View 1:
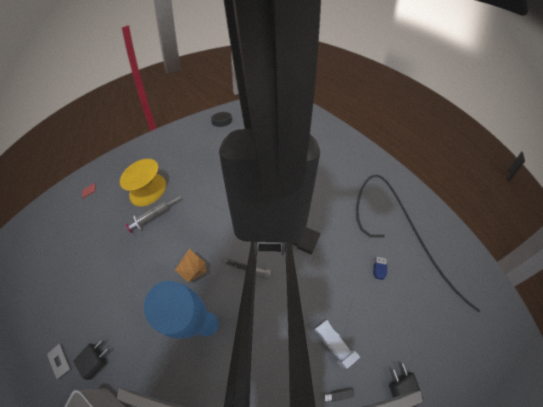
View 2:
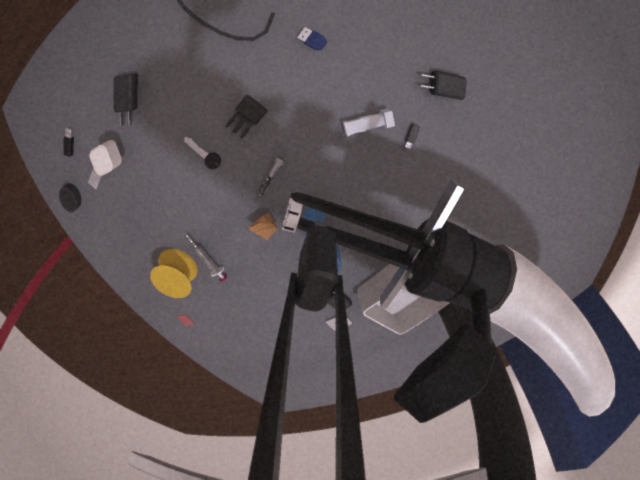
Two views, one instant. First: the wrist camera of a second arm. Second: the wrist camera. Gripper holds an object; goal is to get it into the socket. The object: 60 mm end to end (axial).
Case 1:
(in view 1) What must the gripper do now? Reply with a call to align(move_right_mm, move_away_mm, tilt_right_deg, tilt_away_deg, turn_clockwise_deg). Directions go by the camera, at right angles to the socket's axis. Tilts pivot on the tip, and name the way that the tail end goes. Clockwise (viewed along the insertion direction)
align(0.9, 18.8, 0, 0, -1)
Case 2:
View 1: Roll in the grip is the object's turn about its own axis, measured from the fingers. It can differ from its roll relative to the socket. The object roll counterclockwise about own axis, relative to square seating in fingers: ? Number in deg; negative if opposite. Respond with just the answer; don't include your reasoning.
-16
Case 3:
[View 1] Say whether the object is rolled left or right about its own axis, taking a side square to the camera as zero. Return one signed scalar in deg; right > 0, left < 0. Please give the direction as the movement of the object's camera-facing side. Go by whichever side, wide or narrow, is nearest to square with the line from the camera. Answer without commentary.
-2
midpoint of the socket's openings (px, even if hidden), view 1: (271, 220)
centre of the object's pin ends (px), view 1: (269, 249)
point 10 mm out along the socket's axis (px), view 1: (271, 208)
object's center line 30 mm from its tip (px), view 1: (269, 208)
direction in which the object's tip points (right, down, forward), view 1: [-0.01, 0.70, 0.72]
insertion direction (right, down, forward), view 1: [-0.01, 0.70, 0.72]
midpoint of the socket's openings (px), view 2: (291, 220)
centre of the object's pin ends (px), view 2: (317, 229)
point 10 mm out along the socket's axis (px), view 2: (289, 229)
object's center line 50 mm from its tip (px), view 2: (315, 280)
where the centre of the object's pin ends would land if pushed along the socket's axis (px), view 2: (317, 228)
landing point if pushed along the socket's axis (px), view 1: (269, 250)
